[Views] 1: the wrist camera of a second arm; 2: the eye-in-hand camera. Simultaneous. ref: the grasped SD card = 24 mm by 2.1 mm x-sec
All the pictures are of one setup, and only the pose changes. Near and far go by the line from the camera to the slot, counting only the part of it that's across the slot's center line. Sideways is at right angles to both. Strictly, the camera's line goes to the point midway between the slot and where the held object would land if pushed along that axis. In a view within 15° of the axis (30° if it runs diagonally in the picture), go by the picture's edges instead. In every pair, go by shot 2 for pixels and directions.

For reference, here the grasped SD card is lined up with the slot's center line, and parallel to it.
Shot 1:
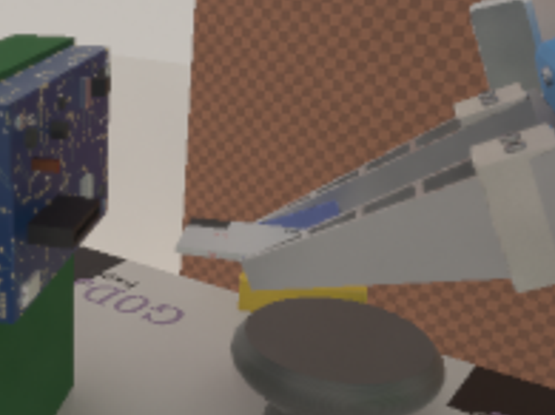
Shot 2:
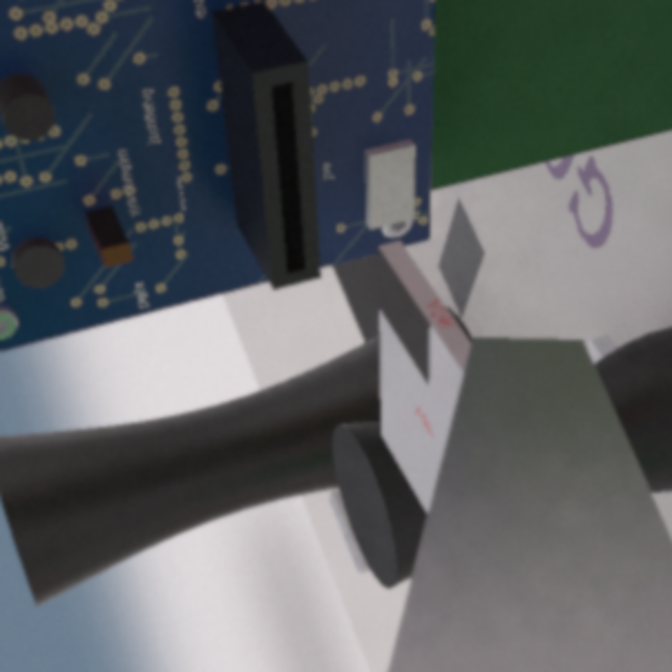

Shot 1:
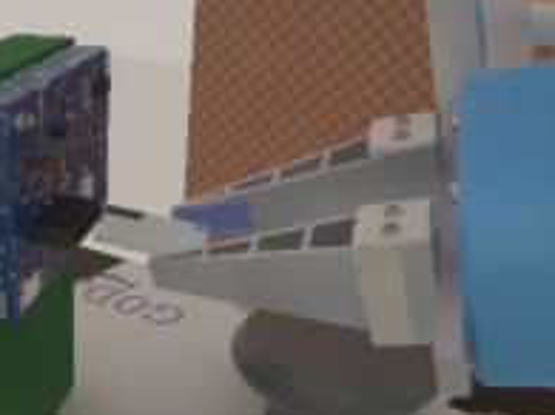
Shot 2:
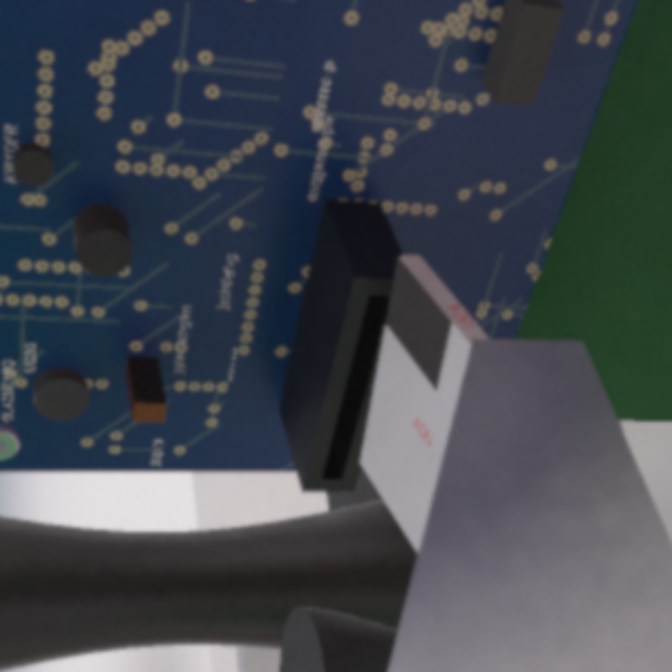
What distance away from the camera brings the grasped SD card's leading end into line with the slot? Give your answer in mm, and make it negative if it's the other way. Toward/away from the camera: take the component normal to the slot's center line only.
4
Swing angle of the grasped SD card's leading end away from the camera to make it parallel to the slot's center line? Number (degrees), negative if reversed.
-0.6
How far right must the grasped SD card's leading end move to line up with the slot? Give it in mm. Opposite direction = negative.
-4
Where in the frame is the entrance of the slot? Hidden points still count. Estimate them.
(354, 393)
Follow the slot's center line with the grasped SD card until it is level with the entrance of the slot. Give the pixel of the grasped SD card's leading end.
(381, 348)
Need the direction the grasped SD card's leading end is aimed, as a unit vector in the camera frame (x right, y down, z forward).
[-0.41, -0.63, 0.66]
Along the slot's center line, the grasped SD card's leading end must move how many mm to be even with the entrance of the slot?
2 mm

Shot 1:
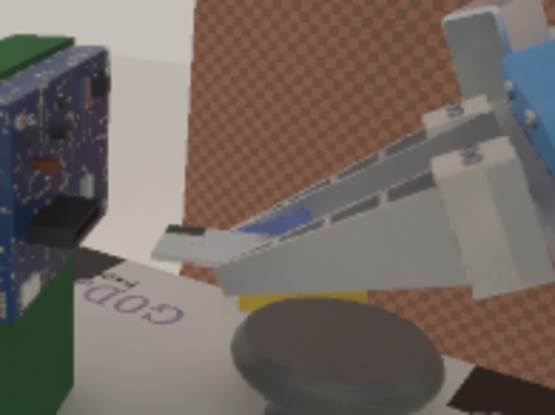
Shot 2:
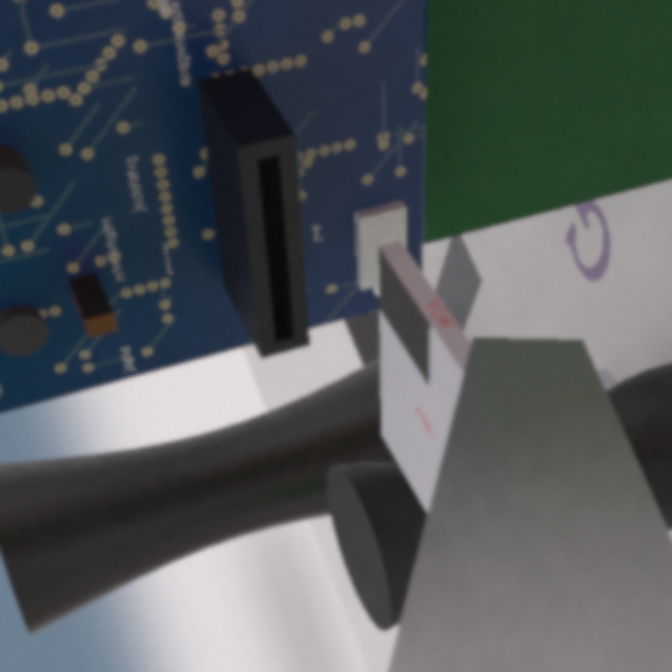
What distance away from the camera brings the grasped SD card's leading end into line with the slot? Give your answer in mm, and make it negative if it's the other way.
1
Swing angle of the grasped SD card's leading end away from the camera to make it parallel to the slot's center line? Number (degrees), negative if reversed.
0.0
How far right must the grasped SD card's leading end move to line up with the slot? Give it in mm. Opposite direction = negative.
-5
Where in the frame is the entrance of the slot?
(277, 254)
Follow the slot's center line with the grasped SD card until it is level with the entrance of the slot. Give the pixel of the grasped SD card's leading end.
(313, 221)
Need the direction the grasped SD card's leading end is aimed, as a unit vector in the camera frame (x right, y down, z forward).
[-0.39, -0.70, 0.60]
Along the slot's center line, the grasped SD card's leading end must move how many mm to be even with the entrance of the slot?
21 mm

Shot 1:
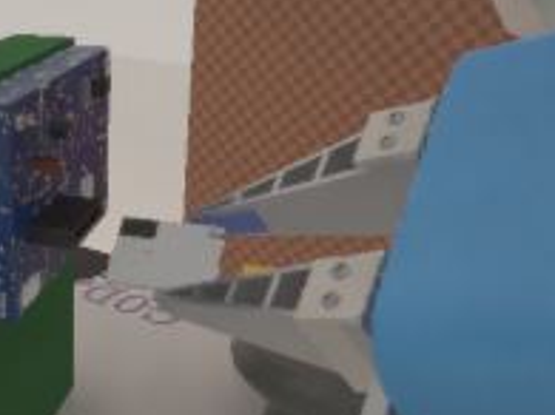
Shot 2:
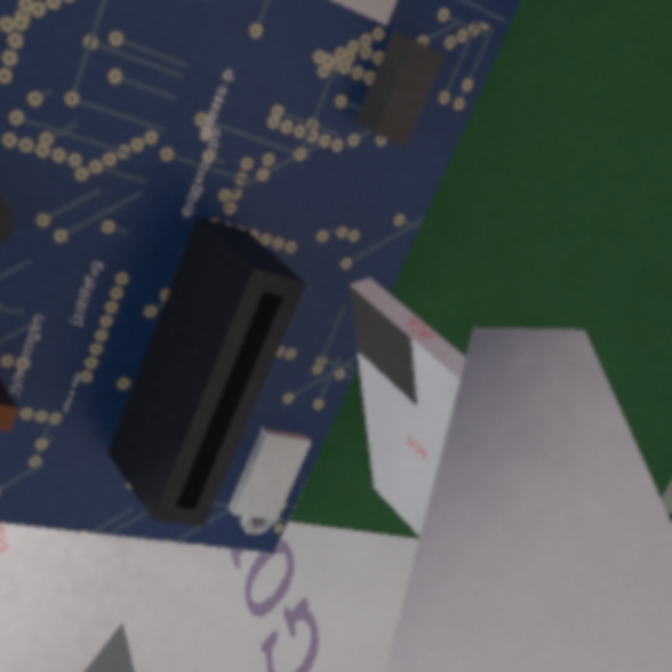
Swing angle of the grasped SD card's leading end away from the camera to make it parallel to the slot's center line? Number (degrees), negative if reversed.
0.0
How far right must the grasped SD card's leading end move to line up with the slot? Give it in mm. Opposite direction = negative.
-11
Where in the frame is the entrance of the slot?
(227, 404)
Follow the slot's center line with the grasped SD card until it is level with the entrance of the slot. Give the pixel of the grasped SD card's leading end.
(341, 359)
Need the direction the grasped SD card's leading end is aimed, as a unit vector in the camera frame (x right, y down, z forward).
[-0.50, -0.53, 0.69]
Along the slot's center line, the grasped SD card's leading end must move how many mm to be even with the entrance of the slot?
6 mm

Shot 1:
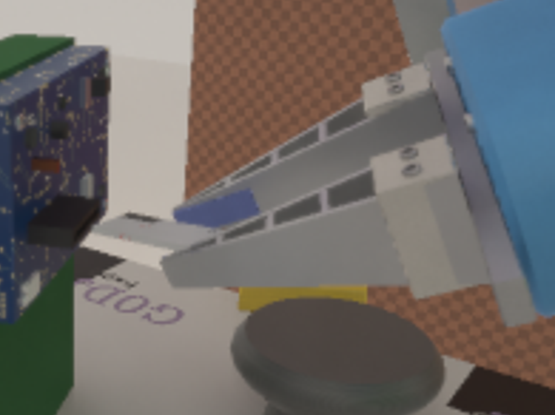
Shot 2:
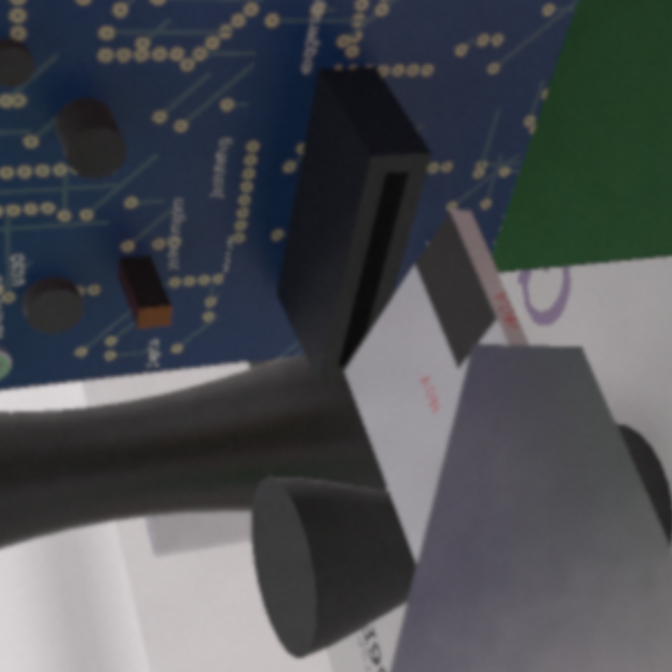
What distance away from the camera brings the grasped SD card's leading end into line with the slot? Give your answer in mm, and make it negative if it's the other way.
2
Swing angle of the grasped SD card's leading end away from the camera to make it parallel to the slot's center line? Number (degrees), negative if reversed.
10.0
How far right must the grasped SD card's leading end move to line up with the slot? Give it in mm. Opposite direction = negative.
-2
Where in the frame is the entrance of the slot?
(371, 276)
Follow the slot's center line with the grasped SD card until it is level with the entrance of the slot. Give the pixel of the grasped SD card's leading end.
(378, 252)
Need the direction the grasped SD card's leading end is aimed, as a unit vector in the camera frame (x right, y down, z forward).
[-0.33, -0.87, 0.37]
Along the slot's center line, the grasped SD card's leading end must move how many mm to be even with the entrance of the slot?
6 mm

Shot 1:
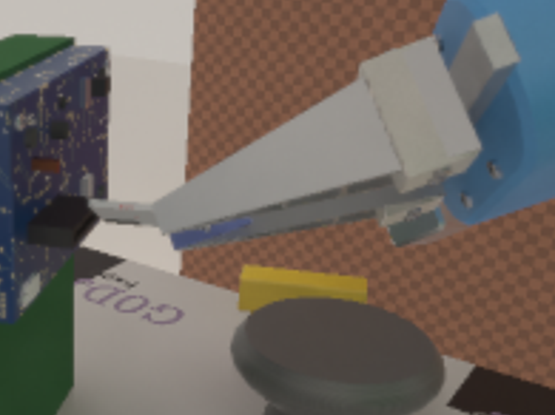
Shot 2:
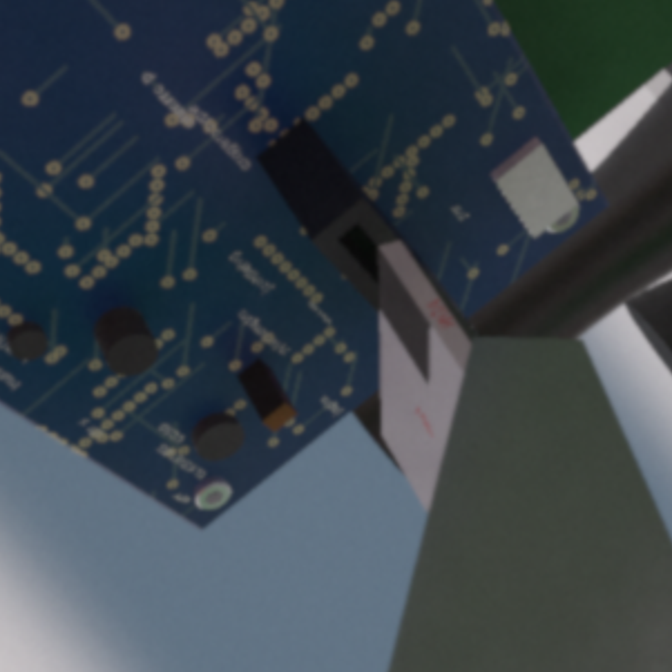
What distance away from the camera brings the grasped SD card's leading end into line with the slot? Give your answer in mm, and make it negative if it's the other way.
0
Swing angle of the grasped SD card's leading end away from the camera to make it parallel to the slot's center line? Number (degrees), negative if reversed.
-2.4
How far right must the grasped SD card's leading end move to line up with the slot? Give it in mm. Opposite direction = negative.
4
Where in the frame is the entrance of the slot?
(408, 300)
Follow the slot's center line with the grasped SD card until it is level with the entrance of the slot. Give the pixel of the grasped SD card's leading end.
(376, 324)
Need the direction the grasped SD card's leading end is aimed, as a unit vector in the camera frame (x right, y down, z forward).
[-0.39, -0.70, 0.60]
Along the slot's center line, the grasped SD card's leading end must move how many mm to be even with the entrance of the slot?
3 mm
